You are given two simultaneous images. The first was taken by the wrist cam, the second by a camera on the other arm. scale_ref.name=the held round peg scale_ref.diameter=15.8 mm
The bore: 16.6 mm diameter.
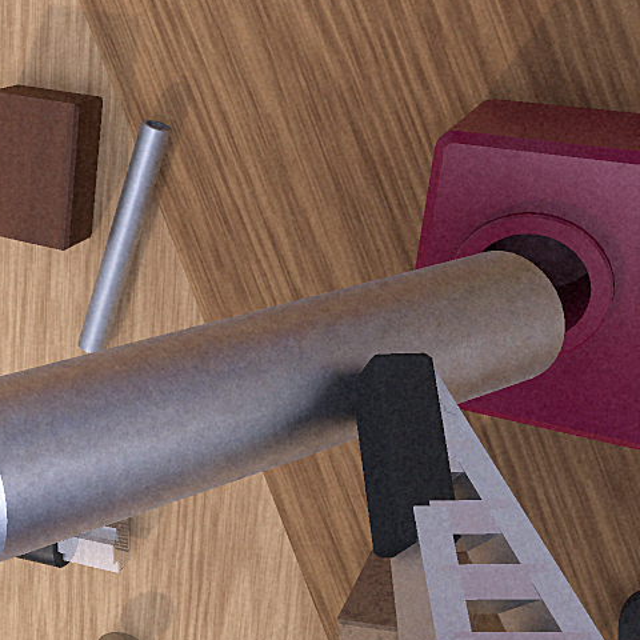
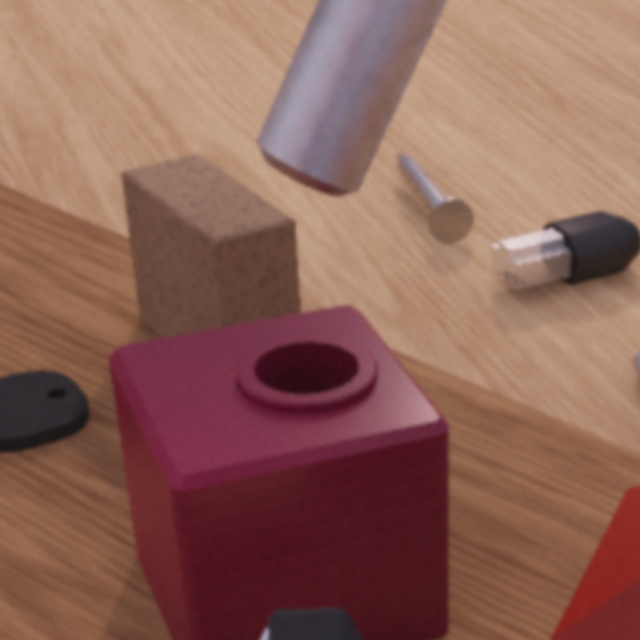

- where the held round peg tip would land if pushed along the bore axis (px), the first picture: (542, 246)
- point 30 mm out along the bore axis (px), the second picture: (296, 189)

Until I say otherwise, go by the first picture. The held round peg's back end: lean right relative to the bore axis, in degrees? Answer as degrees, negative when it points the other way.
-28
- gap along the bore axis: 34.6 mm
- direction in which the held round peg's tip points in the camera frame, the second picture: [-0.45, 0.85, 0.28]
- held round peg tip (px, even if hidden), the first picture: (513, 312)

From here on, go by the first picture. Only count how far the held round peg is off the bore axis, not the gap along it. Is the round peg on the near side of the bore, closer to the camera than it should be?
Yes

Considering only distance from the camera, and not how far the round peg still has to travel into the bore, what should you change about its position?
Move it farther from the camera
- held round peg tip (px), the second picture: (302, 177)
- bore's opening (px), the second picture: (306, 367)
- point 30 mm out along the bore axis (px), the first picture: (500, 351)

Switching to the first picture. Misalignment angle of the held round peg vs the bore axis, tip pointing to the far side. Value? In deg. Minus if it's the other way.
-10
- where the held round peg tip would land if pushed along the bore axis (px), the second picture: (314, 388)
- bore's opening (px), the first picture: (527, 288)
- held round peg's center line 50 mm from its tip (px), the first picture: (180, 413)

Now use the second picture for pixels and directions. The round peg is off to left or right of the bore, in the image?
Right

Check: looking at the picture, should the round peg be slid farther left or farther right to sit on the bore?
Farther left
